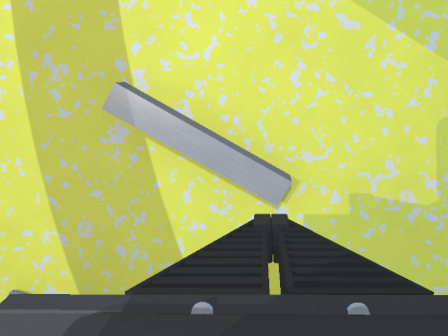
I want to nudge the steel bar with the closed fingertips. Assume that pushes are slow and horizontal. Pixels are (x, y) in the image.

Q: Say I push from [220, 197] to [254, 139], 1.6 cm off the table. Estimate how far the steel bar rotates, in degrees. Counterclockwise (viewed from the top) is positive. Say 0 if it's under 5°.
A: 28
